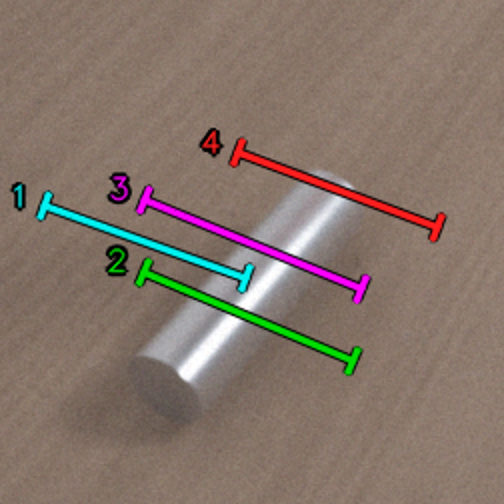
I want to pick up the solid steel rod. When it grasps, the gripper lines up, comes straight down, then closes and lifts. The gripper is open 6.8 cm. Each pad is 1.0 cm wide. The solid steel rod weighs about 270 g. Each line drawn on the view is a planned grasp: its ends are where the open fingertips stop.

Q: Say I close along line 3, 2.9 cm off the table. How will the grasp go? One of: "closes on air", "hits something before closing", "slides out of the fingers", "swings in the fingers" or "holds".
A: closes on air
